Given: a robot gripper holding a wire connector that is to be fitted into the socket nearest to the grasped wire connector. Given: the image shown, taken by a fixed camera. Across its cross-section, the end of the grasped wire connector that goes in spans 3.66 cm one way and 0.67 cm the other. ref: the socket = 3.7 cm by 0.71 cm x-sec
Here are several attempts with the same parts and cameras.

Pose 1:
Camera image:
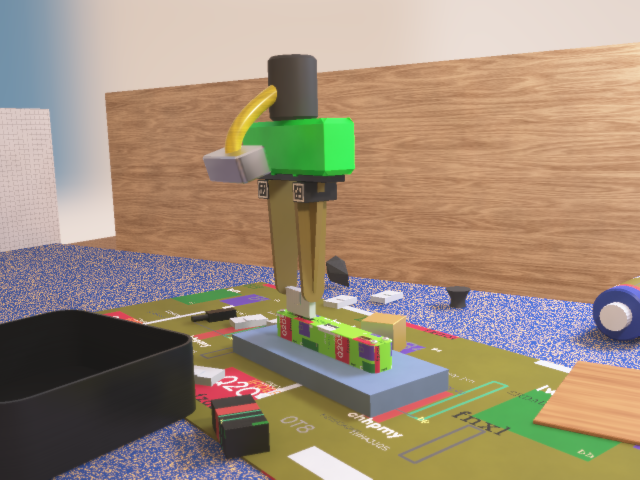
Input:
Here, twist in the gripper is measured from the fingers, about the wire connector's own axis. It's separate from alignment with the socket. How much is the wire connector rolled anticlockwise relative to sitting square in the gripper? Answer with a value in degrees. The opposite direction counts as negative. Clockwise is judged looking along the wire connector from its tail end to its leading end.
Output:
0
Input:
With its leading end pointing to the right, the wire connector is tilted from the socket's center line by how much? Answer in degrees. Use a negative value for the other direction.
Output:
0

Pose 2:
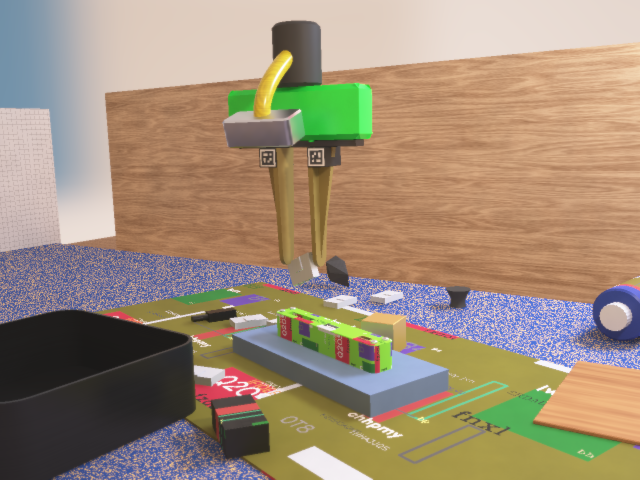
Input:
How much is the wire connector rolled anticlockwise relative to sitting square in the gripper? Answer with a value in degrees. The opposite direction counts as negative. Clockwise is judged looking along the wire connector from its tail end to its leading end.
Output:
-31
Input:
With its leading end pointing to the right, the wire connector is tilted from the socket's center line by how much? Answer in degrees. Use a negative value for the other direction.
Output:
+13

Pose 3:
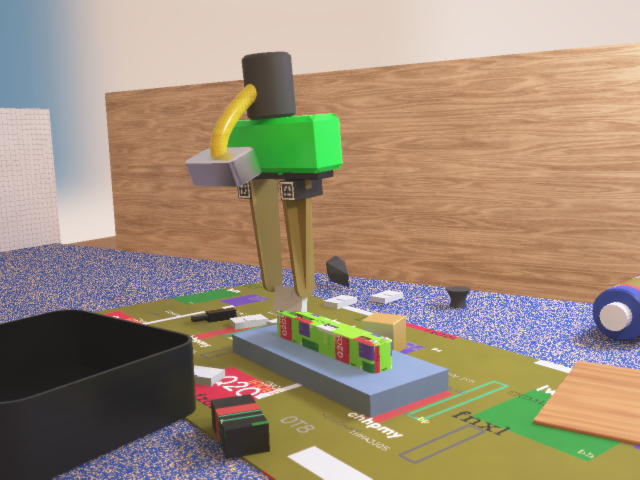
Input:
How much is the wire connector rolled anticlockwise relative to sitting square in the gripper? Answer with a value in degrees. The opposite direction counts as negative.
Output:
0
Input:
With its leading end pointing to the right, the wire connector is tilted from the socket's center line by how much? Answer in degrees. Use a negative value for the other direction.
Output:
-5

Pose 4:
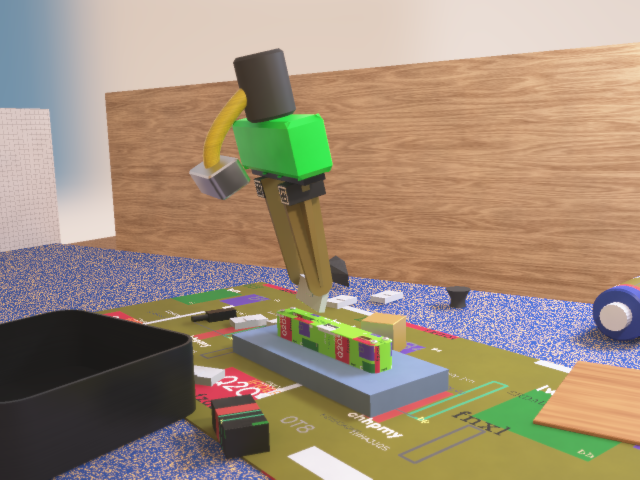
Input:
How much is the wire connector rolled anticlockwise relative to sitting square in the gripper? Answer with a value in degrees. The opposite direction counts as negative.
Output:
+12
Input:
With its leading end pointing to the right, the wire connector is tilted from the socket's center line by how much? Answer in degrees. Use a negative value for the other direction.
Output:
-14

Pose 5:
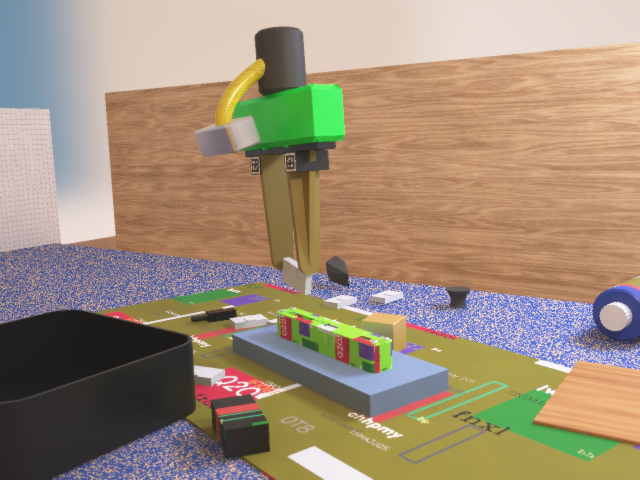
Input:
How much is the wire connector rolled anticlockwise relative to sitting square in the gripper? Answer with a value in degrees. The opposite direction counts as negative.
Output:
0
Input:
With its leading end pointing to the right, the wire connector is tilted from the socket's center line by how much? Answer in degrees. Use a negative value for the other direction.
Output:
-5

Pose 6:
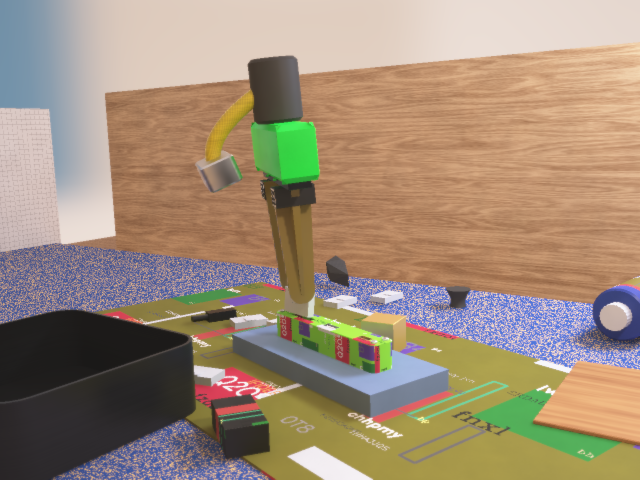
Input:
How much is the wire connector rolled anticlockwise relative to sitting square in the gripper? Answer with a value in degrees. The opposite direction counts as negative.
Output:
+23
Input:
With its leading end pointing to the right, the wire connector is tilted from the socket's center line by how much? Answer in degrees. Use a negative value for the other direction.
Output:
-5
